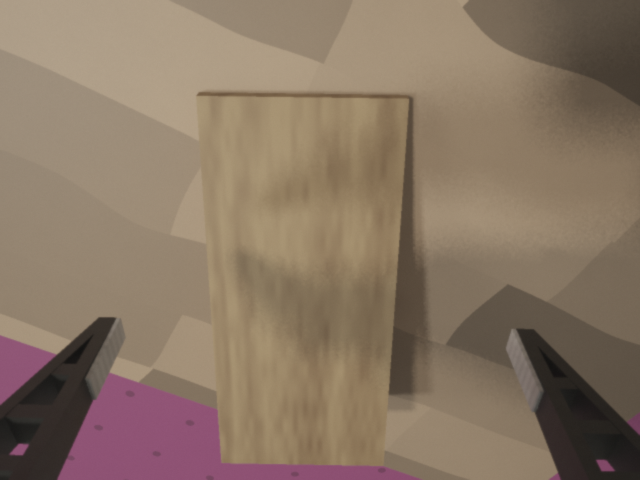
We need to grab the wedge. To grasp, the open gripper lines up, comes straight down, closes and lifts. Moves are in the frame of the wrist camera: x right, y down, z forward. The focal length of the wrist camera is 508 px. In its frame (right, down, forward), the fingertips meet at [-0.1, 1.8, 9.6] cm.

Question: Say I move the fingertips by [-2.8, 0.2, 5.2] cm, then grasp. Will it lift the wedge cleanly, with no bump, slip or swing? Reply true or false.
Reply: false

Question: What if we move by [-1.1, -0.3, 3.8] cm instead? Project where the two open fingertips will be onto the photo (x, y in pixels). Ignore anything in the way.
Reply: [137, 293] and [412, 300]

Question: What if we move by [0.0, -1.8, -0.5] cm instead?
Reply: [114, 229] and [517, 241]
